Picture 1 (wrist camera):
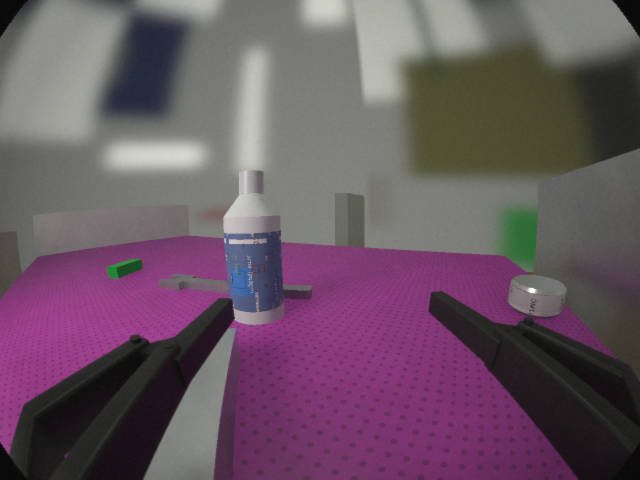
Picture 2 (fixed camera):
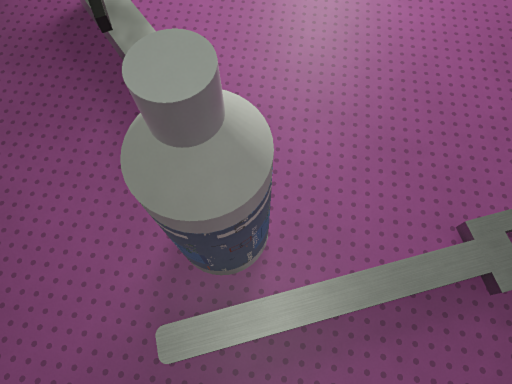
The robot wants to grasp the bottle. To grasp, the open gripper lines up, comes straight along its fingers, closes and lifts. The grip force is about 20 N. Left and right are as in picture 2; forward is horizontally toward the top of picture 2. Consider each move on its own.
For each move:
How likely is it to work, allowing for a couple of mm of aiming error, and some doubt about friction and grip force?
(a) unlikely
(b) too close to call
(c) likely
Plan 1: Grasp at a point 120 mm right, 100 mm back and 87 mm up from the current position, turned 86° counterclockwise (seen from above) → a
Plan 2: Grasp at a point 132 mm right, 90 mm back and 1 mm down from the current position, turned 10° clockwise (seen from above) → b
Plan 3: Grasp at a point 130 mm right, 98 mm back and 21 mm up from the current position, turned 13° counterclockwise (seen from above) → c
